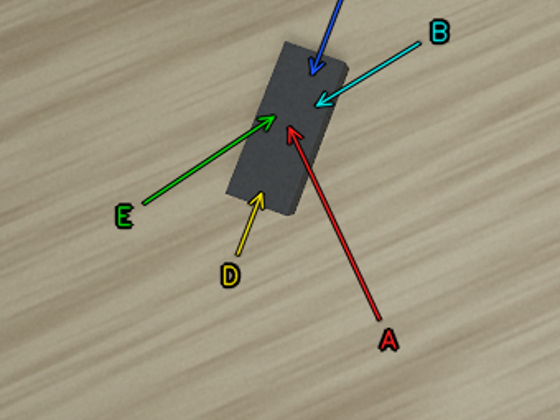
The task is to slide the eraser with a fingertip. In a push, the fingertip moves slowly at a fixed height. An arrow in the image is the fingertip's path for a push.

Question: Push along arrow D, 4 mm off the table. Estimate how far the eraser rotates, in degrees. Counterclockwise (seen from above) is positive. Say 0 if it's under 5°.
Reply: 0
